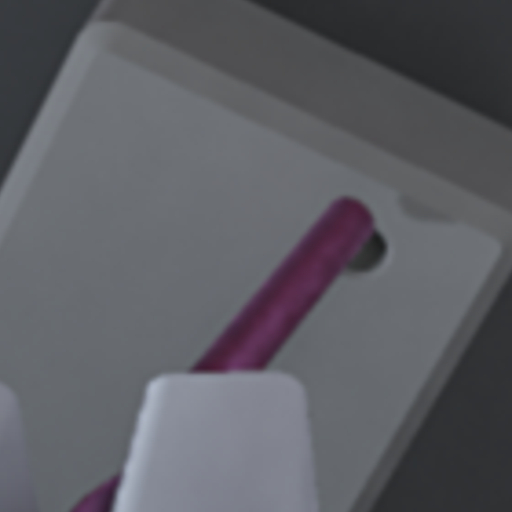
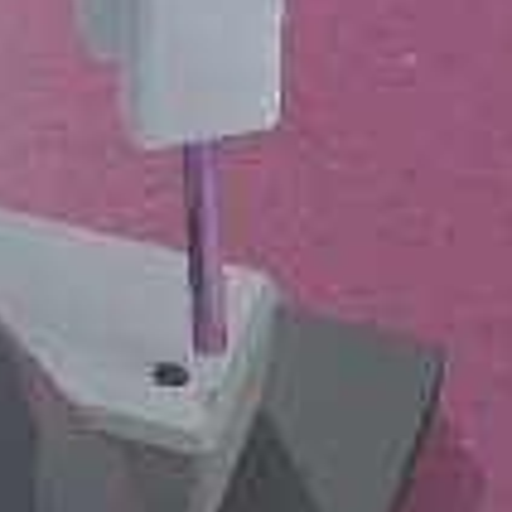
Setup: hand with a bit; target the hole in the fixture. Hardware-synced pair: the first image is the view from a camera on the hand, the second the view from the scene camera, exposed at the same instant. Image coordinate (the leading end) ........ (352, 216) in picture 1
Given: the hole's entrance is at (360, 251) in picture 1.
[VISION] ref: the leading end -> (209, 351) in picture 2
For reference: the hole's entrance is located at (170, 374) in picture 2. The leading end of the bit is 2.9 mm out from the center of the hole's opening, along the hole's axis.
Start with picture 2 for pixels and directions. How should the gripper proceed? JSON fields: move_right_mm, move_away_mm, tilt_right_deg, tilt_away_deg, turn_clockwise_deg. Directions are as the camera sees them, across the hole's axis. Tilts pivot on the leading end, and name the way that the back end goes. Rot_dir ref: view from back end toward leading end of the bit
{"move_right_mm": -4.0, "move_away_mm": -1.6, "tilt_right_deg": 11, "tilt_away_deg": -15, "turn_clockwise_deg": 0}
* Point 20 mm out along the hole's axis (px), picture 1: (330, 380)
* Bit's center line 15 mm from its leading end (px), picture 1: (265, 323)
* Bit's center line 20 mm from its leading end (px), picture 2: (201, 182)
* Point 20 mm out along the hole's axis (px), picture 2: (193, 228)
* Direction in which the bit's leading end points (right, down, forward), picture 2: [0.08, 0.95, 0.30]
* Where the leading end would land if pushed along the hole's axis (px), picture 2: (206, 371)
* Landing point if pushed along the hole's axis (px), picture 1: (356, 200)
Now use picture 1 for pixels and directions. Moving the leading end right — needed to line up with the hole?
Yes
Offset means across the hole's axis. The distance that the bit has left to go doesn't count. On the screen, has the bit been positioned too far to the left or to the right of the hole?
It has been positioned too far to the left.
